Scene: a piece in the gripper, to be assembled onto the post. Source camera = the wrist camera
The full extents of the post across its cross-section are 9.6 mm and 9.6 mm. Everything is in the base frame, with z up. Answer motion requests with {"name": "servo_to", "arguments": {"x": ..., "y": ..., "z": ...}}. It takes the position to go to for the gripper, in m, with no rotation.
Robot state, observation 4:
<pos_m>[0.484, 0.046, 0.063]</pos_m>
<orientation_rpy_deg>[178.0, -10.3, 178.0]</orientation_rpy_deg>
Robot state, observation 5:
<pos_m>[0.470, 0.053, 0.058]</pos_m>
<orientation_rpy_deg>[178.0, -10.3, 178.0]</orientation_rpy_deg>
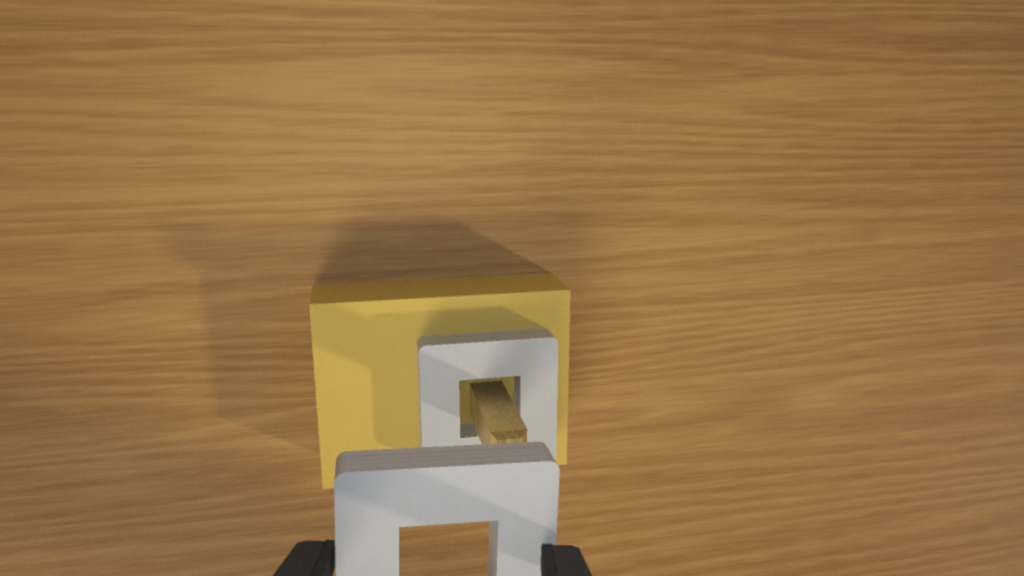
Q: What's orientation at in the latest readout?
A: [178.0, -10.3, 178.0]

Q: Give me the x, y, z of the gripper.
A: [0.470, 0.053, 0.058]

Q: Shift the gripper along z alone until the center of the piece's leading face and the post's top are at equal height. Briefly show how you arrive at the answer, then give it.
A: Now at [0.470, 0.053, 0.058]
Move by [0.000, 0.000, -0.041]
x: 0.470 + 0.000 = 0.470
y: 0.053 + 0.000 = 0.053
z: 0.058 - 0.041 = 0.017
=> {"name": "servo_to", "arguments": {"x": 0.470, "y": 0.053, "z": 0.017}}
